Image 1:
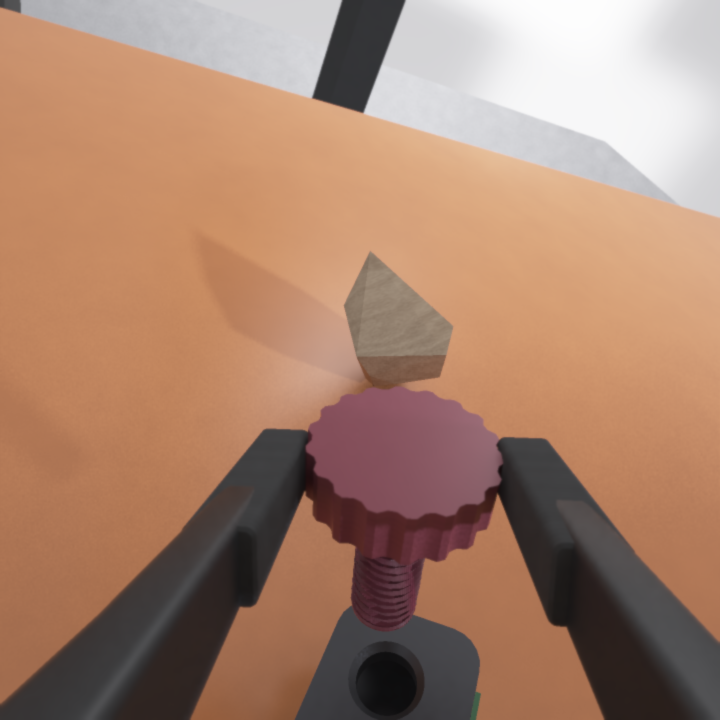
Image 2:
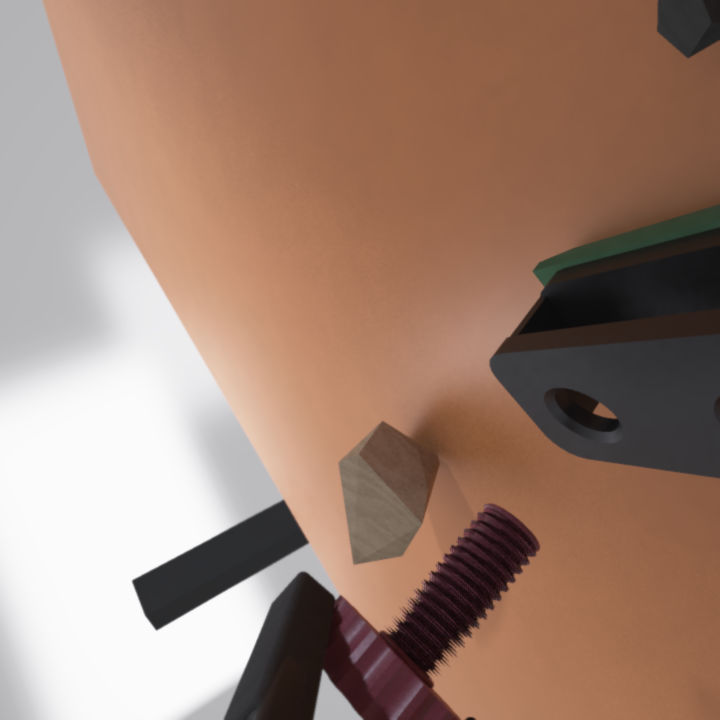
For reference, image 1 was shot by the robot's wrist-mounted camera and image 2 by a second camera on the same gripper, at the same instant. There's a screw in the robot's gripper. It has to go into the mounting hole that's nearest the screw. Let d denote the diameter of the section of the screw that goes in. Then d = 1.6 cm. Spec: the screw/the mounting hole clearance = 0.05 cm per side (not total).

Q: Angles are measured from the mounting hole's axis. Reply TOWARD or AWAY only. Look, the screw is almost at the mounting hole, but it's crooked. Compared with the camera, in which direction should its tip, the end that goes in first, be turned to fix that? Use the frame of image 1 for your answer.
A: AWAY
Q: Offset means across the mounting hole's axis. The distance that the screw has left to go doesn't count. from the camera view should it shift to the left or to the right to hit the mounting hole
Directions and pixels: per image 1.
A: to the right
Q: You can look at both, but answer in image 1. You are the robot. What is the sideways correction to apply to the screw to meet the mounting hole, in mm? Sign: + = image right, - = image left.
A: +1.0 mm
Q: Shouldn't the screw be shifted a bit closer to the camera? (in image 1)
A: Yes
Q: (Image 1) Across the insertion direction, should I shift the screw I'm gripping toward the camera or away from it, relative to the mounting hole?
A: I should shift it toward the camera.
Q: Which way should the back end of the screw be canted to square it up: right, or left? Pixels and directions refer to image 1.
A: It should be canted left.
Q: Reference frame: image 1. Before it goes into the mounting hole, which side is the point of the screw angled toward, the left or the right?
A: It's angled toward the left.
